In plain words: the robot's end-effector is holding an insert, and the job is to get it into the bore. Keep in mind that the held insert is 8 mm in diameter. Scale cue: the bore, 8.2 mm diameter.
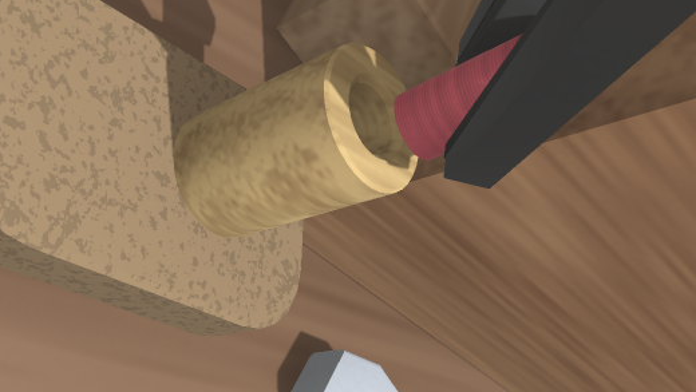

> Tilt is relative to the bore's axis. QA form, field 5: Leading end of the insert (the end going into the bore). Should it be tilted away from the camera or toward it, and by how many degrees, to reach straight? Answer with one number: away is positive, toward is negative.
5°

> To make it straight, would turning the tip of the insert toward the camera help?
No

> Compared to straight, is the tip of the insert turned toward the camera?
Yes

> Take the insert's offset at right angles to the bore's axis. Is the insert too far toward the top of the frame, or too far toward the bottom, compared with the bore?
Too far toward the bottom

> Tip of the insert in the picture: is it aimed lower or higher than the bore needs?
lower

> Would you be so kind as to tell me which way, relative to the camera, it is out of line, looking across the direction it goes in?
Away from the camera

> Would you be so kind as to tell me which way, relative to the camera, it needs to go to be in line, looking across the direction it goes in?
Toward the camera

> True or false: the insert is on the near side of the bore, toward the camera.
False
